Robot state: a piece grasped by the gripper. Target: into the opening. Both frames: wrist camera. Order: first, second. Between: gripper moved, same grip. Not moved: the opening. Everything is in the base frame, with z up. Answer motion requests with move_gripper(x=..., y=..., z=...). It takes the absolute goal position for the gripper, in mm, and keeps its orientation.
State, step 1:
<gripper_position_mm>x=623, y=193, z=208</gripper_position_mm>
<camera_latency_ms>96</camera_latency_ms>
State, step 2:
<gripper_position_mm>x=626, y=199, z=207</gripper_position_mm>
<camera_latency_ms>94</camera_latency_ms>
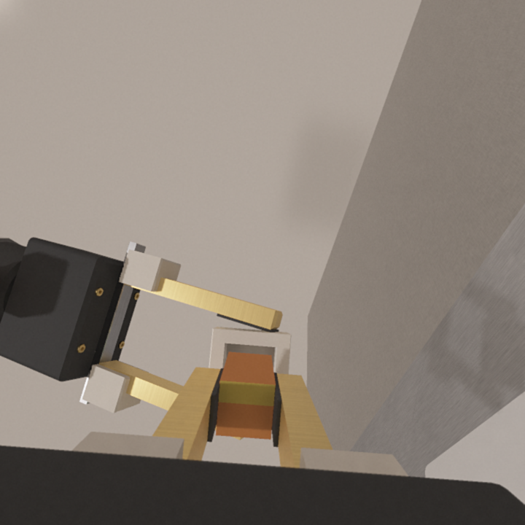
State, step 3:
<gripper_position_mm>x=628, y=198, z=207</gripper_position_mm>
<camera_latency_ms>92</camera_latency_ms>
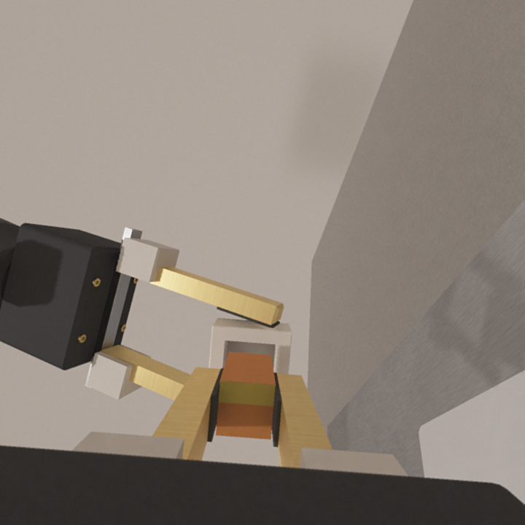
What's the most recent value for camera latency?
92 ms
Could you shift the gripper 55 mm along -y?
move_gripper(x=628, y=143, z=207)
